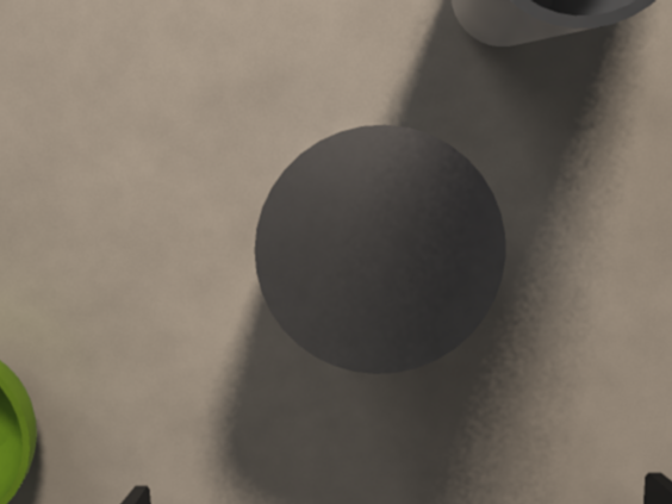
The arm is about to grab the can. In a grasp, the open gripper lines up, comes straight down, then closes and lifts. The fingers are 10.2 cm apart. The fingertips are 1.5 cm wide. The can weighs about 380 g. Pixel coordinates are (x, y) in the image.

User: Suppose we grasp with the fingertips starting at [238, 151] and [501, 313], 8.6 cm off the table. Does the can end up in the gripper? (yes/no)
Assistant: yes
